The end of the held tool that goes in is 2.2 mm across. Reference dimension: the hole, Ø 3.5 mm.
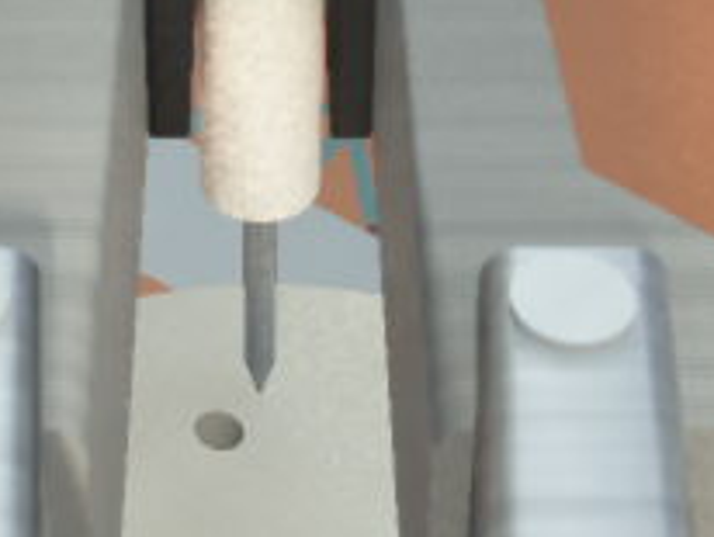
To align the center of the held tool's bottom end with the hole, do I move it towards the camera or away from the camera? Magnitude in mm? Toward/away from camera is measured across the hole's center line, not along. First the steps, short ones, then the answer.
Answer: Tip at [259, 391], hole at [219, 430]
Gap along the axis ≈ 0.2 mm
Pushed straight in, it lands at [259, 392]
Its miss has a component of 47.1 px away from the camera
Scale that way ≈ 10.94 px/mm
Offset = 47.1 / 10.94 = 4.3 mm
Answer: Towards, 4.3 mm
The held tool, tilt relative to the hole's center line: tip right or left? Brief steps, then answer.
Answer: Tip at [259, 391]
30 mm back along its center line: [259, 52]
If it were straight, that would be at [347, 57]
The difference has a component of 86.1 px left
At about 16.21 px/mm, that's 86.1 / 16.21 = 5.3 mm
Its upper end leans asin(5.3 / 30) = 10° that way, so its tip points right
Answer: Right
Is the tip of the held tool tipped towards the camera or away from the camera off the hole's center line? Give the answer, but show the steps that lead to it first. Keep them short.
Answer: If it were straight, the held tool would be seen about 44° from end-on
It's seen about 43° from end-on
Its upper end leans 44 - 43 = 1° towards the camera, so its tip points away from the camera
Answer: Away
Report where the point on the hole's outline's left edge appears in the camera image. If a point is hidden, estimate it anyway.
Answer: [194, 424]
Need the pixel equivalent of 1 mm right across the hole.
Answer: 14.8
